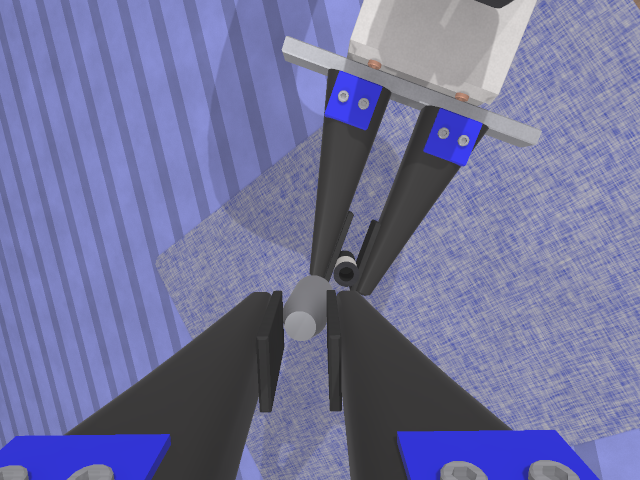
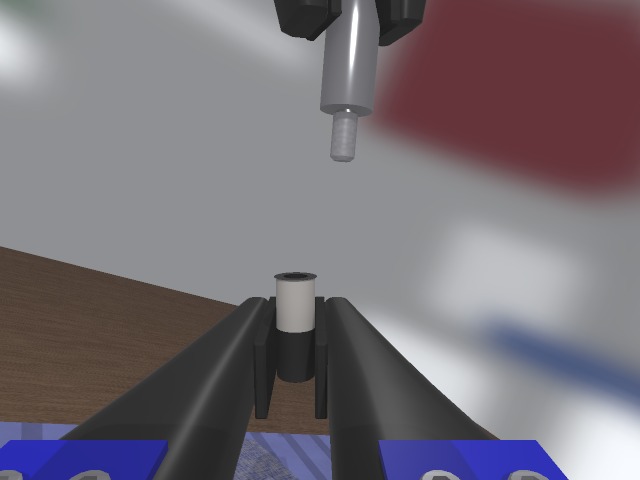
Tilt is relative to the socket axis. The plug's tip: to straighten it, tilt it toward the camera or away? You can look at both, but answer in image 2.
Away, by 2.2°.
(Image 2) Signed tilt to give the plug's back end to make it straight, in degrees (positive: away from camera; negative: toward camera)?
-2.2°
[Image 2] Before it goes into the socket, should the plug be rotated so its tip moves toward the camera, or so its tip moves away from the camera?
It should be rotated so its tip moves away from the camera.
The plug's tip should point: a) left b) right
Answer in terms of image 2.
b
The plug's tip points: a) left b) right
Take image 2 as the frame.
a
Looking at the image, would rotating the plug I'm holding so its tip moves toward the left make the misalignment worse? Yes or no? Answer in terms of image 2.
Yes
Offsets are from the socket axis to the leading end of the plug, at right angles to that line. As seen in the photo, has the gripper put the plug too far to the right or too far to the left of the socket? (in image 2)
It has put it too far to the right.
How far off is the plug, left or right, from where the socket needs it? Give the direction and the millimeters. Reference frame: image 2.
10.6 mm right
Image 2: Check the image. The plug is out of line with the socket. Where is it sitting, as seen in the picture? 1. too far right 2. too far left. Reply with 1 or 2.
1
